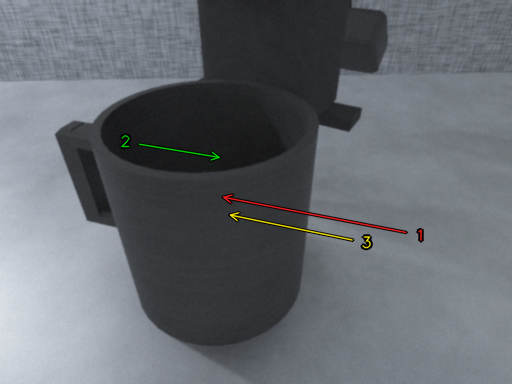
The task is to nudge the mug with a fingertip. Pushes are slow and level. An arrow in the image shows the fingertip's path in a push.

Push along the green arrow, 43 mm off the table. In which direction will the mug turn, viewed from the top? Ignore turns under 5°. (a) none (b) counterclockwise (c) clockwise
c
